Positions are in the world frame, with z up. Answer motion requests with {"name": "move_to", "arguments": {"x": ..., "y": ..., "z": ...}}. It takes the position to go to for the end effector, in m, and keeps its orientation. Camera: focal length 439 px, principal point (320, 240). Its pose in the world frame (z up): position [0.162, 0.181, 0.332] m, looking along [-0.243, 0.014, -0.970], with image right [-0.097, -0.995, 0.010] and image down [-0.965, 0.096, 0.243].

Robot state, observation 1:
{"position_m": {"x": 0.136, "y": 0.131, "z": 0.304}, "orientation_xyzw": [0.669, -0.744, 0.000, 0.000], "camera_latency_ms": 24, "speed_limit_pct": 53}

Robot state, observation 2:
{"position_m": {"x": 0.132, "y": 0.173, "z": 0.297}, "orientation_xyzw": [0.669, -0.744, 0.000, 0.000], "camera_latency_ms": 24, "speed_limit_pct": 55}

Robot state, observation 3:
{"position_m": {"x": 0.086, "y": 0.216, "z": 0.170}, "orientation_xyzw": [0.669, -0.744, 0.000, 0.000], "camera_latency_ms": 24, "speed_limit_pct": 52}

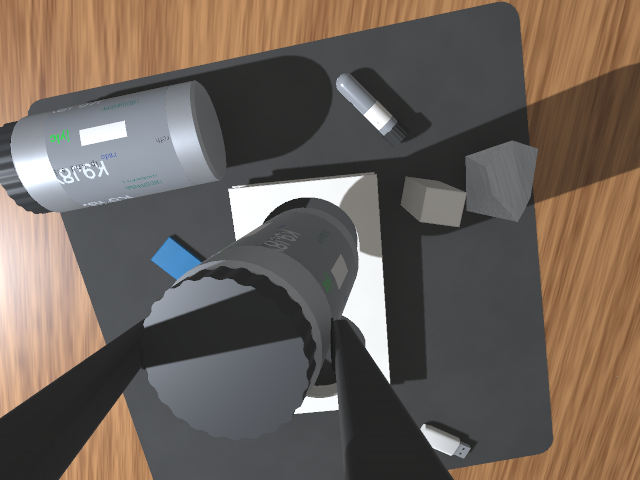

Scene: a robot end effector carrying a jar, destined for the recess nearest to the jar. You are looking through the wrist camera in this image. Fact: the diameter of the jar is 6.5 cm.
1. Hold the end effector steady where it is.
{"name": "move_to", "arguments": {"x": 0.086, "y": 0.216, "z": 0.170}}

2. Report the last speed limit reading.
52%

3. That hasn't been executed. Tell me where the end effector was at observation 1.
{"x": 0.136, "y": 0.131, "z": 0.304}
